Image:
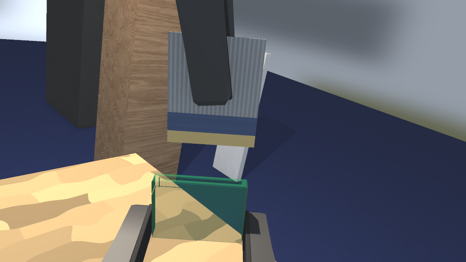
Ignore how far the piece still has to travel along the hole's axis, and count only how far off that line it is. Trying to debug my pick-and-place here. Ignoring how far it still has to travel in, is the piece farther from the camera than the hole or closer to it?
Closer
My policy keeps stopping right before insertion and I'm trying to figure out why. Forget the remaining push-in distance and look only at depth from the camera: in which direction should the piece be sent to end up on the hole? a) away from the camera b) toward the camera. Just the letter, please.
a
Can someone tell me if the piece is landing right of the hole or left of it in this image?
It's landing right of it.
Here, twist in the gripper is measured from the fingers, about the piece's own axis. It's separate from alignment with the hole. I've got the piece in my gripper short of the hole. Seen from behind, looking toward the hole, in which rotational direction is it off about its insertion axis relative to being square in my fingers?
Counter-clockwise
